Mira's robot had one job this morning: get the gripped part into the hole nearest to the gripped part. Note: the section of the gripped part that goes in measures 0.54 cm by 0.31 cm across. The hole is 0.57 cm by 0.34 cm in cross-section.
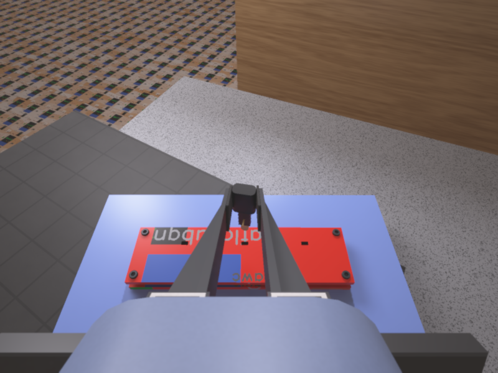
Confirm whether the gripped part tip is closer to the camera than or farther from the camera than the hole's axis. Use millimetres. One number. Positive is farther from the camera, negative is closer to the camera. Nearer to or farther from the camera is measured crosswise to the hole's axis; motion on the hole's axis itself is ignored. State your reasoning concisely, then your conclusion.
Tip at [244, 229], hole at [244, 243]
Gap along the axis ≈ 28.2 mm
Pushed straight in, it lands at [245, 248]
Its miss has a component of 5.5 px closer to the camera
Scale that way ≈ 1.12 px/mm
Offset = 5.5 / 1.12 = 4.9 mm
Answer: -4.9
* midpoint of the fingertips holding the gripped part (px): [244, 196]
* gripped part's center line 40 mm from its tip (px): [244, 196]
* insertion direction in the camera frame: [0.00, 0.65, 0.76]
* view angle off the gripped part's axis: 30 degrees
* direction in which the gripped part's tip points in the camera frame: [0.00, 0.63, 0.78]
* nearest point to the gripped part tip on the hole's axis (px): [244, 224]
